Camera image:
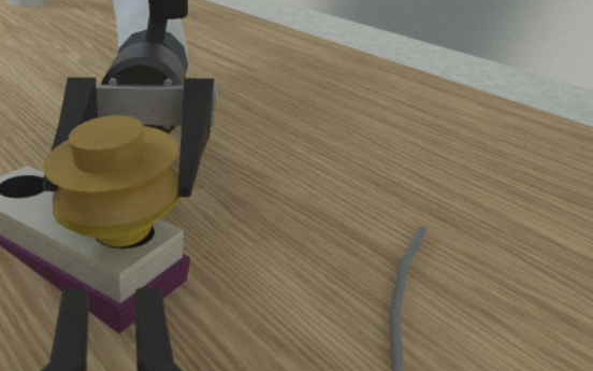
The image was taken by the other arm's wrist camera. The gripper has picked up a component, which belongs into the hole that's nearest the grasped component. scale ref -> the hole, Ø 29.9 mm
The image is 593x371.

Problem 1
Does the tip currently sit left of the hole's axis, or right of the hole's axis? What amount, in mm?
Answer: left, 0.4 mm
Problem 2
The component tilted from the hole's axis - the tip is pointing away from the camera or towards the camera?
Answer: away
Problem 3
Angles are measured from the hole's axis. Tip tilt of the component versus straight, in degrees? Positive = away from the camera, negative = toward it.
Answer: +5°
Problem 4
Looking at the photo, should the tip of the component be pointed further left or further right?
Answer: It should be pointed further left.
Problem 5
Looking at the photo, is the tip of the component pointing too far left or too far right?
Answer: It's pointing too far right.
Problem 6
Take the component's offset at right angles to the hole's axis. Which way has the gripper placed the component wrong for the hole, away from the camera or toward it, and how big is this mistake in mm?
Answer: Toward the camera, 3.2 mm.
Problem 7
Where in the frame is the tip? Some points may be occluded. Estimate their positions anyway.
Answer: (122,229)
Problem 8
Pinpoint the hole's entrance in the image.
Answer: (123,231)
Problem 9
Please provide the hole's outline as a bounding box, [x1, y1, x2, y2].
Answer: [93, 216, 154, 248]
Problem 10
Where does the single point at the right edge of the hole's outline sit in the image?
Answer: (154,230)
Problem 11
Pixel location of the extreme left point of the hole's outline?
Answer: (92,232)
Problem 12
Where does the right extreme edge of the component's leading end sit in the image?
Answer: (150,225)
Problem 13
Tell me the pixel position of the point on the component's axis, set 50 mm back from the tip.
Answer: (106,133)
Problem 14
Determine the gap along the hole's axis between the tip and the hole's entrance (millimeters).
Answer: 3.3 mm
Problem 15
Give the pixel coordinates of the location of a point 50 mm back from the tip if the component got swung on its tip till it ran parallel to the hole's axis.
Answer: (120,128)
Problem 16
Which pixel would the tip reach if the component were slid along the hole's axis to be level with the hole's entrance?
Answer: (122,235)
